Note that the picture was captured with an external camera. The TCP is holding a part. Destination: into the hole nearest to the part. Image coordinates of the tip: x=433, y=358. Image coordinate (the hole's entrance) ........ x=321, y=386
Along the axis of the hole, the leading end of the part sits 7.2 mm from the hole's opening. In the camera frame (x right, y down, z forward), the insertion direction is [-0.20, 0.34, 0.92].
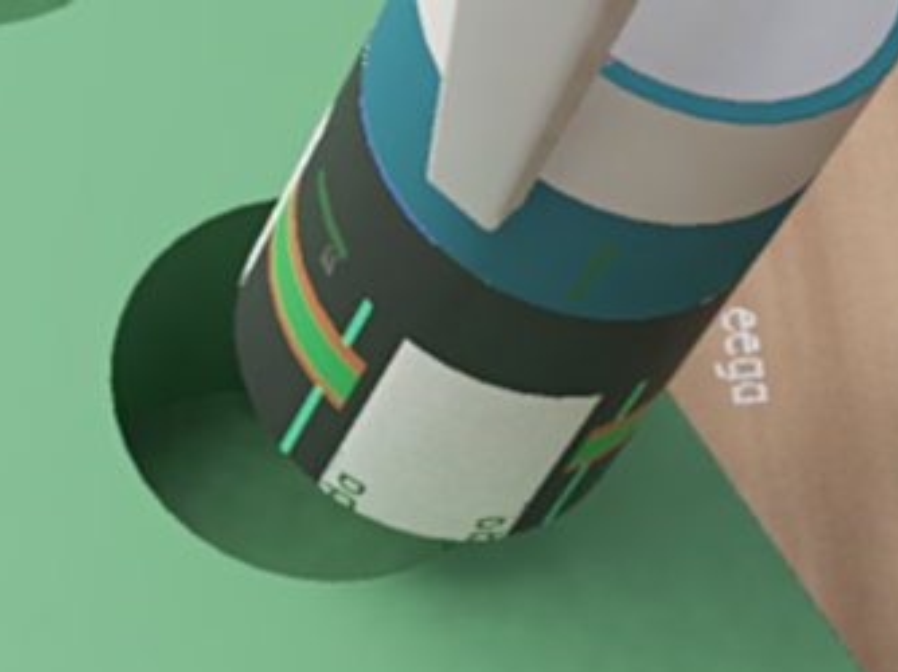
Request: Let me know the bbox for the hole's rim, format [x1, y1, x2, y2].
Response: [110, 197, 528, 580]

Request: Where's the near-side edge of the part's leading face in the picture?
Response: x=374, y=522

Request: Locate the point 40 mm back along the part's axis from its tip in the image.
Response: x=601, y=84

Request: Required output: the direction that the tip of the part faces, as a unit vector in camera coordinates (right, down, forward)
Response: [-0.33, 0.41, 0.85]

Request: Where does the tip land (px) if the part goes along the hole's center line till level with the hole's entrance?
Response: x=417, y=396

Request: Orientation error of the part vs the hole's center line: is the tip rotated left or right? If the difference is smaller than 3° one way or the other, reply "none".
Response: left

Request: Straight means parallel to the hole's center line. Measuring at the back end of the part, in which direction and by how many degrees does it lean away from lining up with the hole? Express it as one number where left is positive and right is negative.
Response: -6°

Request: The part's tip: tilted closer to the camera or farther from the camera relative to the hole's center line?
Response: closer

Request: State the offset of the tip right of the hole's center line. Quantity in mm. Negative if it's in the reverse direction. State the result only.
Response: 8
